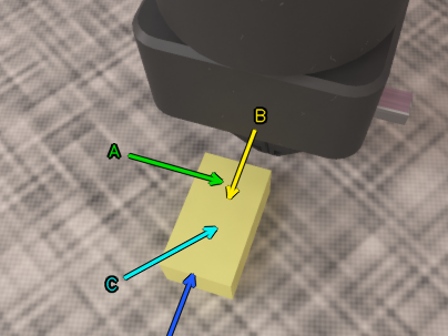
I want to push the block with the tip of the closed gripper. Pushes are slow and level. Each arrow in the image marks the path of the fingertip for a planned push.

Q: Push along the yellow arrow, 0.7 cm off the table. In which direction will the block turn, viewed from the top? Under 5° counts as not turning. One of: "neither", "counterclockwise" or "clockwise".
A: neither
